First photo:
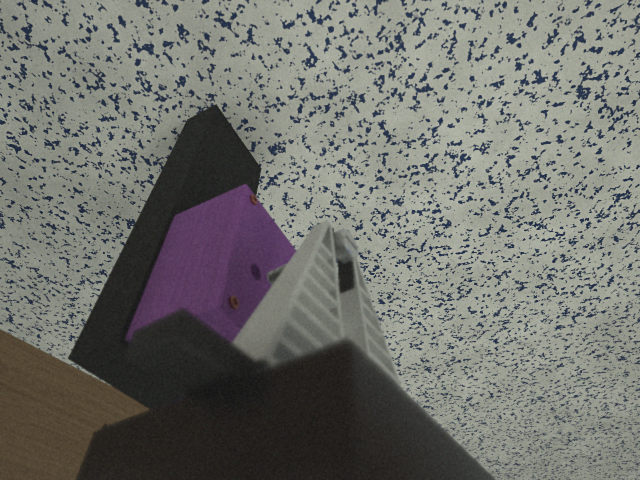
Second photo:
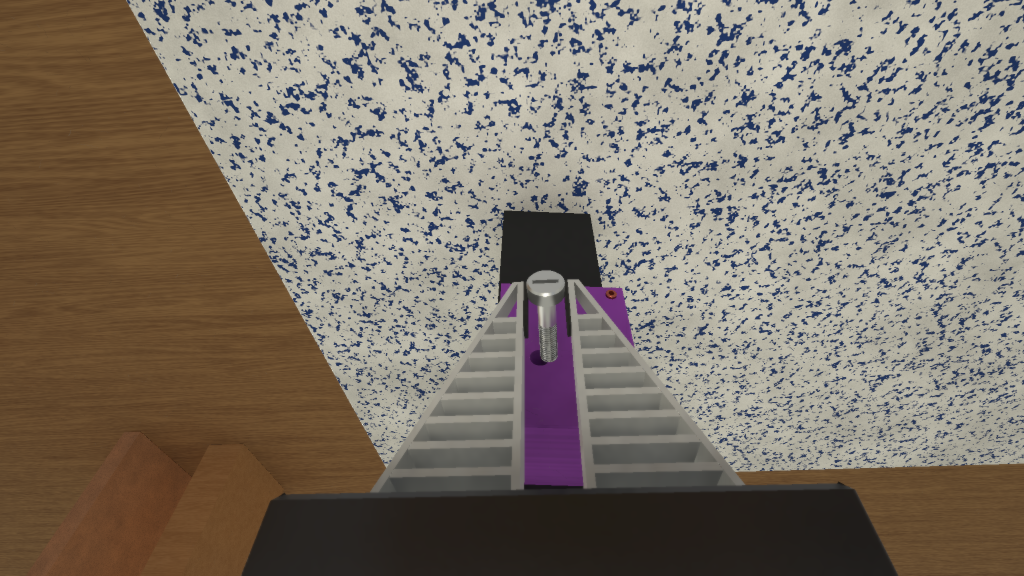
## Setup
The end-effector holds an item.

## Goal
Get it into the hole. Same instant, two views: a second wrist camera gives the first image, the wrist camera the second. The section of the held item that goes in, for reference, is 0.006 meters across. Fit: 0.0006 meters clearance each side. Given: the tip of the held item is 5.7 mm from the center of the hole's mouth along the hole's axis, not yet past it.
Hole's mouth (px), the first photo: (255, 272)
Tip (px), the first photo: (271, 279)
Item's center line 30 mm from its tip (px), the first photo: (340, 247)
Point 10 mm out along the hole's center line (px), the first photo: (278, 263)
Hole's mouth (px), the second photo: (539, 357)
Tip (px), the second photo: (549, 356)
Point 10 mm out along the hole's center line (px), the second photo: (541, 339)
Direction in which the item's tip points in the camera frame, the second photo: [0.07, 0.74, 0.67]
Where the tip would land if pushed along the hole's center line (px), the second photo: (547, 366)
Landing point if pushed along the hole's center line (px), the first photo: (258, 283)
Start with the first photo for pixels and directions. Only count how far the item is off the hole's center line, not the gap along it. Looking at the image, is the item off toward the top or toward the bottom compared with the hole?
It's off toward the bottom of the image.
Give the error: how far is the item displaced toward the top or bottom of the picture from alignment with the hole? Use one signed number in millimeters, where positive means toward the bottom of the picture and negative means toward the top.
+5 mm
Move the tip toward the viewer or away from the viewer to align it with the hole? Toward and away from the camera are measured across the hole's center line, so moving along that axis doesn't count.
Away
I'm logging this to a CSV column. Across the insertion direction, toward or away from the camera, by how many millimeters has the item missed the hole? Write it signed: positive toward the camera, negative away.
1
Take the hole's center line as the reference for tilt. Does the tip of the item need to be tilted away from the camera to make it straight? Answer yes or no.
no
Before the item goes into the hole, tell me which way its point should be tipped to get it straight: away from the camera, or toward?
Toward
